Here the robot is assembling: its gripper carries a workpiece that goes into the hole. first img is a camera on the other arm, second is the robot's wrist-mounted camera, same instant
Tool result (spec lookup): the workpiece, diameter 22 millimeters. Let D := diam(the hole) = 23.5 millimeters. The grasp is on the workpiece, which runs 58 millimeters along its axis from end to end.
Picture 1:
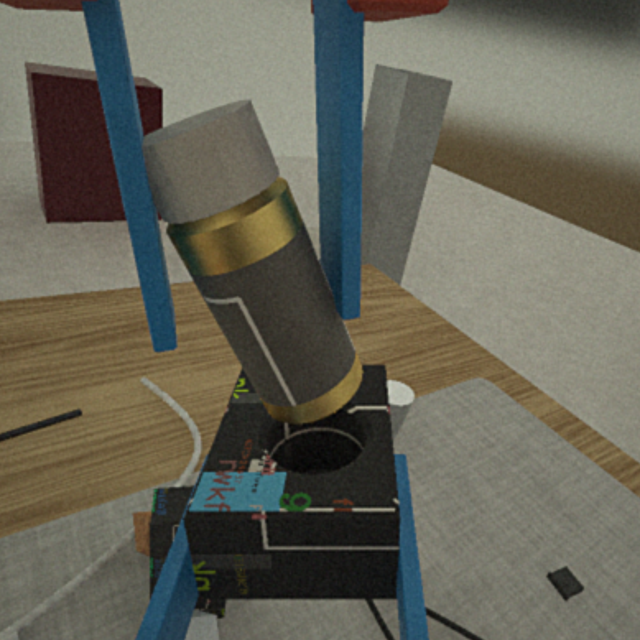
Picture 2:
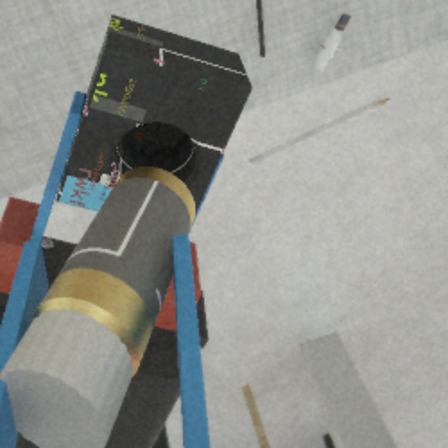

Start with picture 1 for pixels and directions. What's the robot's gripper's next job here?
Swing the workpiece's back end 18.2° to the right and 4.6° further from the camera, pivoting on its leading end. Shift the workpiece 1 mm to the left and 2 mm further from the camera. Then slide it straight in.
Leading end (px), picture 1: x=316, y=390
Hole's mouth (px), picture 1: x=316, y=431
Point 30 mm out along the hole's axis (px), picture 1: x=310, y=316
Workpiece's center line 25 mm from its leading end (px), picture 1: x=271, y=296
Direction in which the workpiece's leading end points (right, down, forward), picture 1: [0.30, 0.81, 0.50]
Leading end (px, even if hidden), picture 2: x=156, y=197
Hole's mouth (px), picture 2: x=155, y=160
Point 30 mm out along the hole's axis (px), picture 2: x=157, y=235
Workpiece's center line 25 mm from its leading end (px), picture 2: x=122, y=267
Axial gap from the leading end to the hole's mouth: 13 mm
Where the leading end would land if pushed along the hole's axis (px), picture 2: x=155, y=167
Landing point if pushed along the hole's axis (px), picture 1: x=318, y=438
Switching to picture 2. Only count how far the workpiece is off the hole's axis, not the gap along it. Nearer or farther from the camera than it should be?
farther
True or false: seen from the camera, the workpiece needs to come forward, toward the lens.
True
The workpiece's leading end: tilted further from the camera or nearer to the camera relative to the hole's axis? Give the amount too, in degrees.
0.0°
